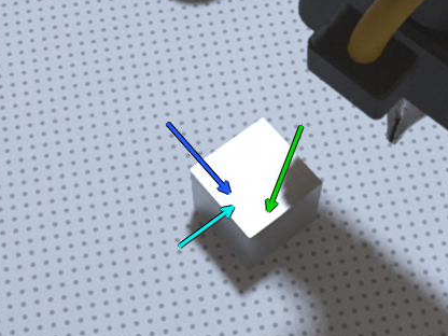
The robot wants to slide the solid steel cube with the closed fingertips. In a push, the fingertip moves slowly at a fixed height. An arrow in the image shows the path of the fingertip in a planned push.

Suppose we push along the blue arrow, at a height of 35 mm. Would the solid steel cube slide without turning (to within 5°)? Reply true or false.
false
